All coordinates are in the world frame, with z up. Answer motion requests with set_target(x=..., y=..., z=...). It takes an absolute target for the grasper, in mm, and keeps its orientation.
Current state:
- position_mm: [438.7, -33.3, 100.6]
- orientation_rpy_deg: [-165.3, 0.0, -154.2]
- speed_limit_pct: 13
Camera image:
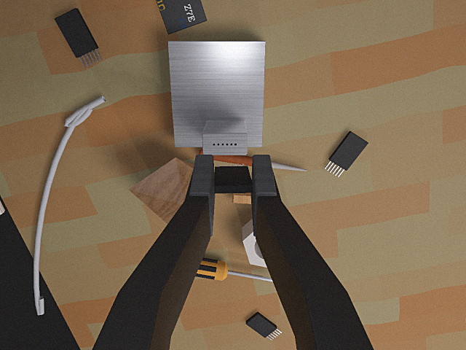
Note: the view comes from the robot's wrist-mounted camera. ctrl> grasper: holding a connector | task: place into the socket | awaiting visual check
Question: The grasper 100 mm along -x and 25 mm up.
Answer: set_target(x=338.7, y=-33.3, z=125.6)

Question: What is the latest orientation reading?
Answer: [-165.3, 0.0, -154.2]
